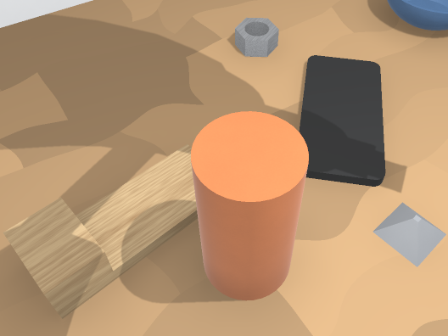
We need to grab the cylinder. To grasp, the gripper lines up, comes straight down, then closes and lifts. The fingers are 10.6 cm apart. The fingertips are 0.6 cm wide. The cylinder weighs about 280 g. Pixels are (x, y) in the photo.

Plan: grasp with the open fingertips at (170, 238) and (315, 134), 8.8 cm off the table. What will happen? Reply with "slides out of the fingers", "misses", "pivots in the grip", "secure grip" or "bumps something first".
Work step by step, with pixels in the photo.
Way in: clear.
The fingers overlap it by 2.4 cm from their tips.
Width at the pads: 5.9 cm
Once gripped, the pads press on it head-on.
Weight: about 280 g
Center of mass: (248, 213), 0.1 cm horizontally from the middle of where it's gripped
The pads can hold that.
Answer: secure grip
